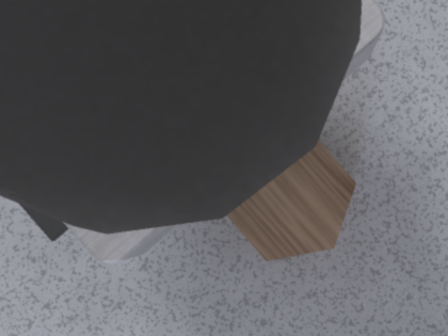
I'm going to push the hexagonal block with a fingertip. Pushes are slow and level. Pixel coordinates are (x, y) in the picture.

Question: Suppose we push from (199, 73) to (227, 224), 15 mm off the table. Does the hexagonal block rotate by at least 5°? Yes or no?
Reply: Yes
